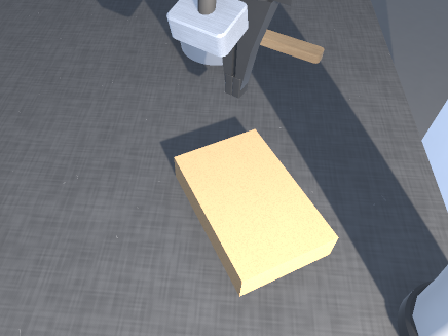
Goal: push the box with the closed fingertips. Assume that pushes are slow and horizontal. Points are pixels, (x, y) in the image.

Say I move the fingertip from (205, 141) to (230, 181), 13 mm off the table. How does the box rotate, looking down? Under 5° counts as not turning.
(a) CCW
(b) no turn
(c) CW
b
